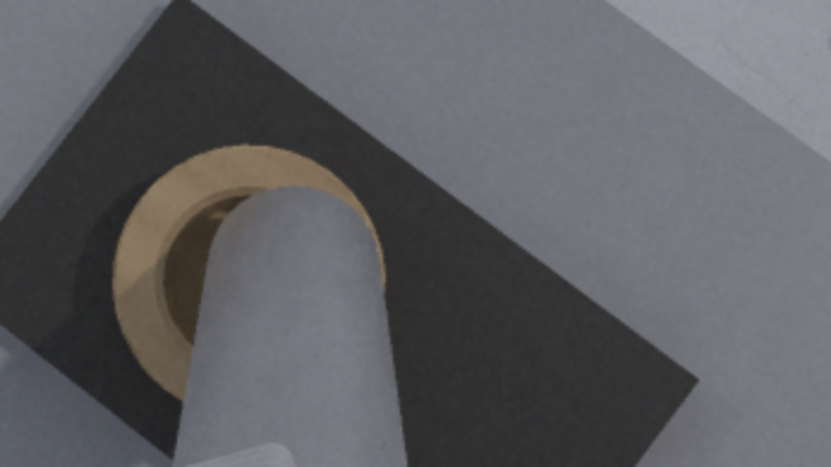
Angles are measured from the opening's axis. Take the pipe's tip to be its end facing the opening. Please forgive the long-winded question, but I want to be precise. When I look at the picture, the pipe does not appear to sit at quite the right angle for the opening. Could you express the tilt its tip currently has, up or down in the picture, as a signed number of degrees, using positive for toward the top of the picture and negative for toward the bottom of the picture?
+21°
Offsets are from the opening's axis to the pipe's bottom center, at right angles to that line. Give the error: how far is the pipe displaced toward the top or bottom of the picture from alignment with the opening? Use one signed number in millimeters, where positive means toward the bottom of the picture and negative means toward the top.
-1 mm
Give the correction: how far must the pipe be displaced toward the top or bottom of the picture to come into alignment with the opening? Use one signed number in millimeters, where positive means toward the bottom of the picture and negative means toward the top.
+1 mm
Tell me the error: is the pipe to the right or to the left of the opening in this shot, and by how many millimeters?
To the right, 5 millimeters
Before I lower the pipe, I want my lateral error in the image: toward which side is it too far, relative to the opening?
The right.
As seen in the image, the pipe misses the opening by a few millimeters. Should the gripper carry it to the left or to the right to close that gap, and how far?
To the left, 5 mm
